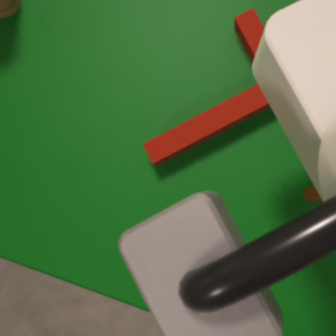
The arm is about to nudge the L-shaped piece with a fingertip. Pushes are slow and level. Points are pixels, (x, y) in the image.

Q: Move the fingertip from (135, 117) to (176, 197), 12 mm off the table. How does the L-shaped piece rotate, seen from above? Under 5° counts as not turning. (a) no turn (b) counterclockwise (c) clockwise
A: b
